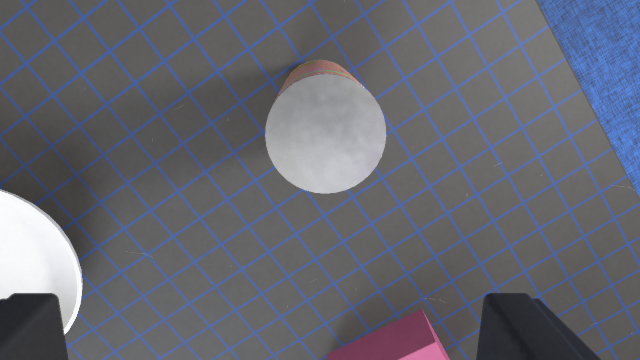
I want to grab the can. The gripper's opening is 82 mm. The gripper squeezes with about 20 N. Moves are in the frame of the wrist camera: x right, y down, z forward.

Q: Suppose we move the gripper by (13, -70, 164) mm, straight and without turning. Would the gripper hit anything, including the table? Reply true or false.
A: false
